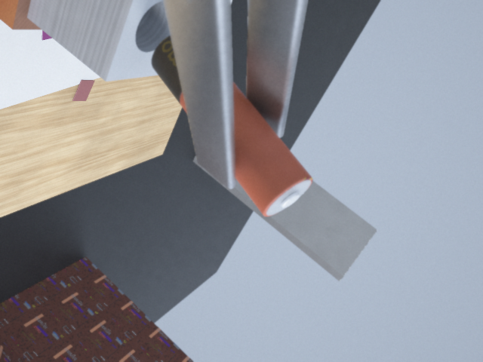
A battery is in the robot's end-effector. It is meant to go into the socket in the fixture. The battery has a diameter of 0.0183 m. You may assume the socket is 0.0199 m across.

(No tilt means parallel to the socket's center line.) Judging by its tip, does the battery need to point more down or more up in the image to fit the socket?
down
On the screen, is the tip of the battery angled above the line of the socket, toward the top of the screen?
Yes
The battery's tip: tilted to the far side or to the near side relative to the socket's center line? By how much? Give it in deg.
6 deg to the far side
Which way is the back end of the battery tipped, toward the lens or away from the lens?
Toward the lens
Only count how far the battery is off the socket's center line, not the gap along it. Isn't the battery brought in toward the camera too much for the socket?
Yes
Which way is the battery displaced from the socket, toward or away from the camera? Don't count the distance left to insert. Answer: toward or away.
toward
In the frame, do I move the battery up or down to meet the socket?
up
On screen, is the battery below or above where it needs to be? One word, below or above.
below
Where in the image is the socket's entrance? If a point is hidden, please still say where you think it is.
x=156, y=27
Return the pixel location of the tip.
x=174, y=52
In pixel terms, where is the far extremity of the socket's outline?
x=169, y=36
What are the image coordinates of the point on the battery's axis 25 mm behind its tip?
x=214, y=103
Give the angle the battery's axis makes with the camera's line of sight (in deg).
54
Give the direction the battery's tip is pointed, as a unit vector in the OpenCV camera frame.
[-0.57, -0.76, 0.32]
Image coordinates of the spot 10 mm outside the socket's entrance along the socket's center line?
x=177, y=42
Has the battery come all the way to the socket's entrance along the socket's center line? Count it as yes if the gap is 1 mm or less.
No
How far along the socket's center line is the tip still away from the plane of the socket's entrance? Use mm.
12.1 mm
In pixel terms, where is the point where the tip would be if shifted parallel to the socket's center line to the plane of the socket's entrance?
x=149, y=33
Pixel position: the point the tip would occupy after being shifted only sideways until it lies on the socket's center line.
x=181, y=45
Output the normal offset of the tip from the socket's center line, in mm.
3.6
